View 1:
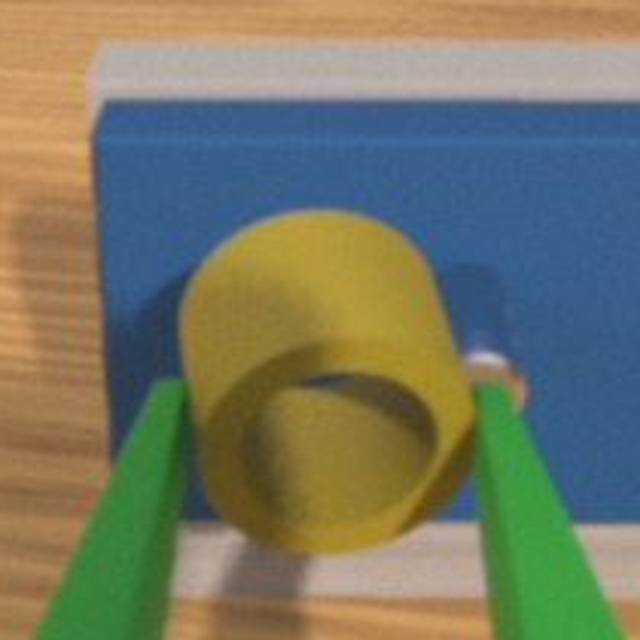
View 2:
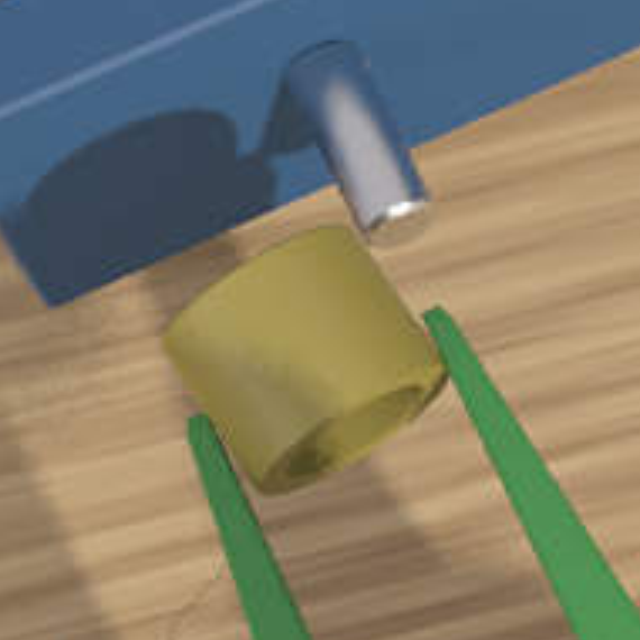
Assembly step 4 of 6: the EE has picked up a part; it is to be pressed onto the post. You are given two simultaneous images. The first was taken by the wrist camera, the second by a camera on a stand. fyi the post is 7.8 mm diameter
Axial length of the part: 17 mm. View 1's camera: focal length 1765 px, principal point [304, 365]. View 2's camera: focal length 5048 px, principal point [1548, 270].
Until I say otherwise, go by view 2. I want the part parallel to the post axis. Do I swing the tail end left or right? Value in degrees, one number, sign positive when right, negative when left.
-8

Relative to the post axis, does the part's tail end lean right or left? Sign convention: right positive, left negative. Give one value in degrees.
8

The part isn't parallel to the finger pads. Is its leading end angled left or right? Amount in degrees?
8° left

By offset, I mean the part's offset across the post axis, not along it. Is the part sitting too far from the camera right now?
No

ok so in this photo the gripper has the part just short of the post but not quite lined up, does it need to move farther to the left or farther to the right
farther to the right

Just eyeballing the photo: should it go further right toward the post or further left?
It should go further right.

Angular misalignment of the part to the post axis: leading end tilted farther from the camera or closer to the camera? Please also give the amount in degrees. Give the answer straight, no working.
11° closer

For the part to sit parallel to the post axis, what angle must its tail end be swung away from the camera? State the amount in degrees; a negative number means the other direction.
-11
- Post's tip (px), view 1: [480, 396]
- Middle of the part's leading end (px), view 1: [308, 317]
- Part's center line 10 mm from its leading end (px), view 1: [325, 393]
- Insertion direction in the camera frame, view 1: [0.01, -0.45, 0.89]
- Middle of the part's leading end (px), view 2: [257, 287]
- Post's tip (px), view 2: [402, 229]
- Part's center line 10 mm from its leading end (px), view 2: [315, 372]
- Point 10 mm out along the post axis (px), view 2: [442, 312]
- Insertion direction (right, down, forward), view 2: [-0.47, -0.81, 0.34]
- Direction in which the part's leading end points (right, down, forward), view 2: [-0.58, -0.81, 0.12]
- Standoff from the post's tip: 4.1 mm
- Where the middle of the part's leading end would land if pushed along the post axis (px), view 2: [241, 253]
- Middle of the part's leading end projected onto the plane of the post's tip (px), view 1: [309, 296]

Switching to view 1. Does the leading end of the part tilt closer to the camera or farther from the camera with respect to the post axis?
Closer

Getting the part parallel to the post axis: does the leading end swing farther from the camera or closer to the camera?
Farther

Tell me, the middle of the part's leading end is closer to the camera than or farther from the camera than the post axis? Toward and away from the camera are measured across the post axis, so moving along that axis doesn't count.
Closer

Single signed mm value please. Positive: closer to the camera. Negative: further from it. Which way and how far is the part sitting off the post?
10.6
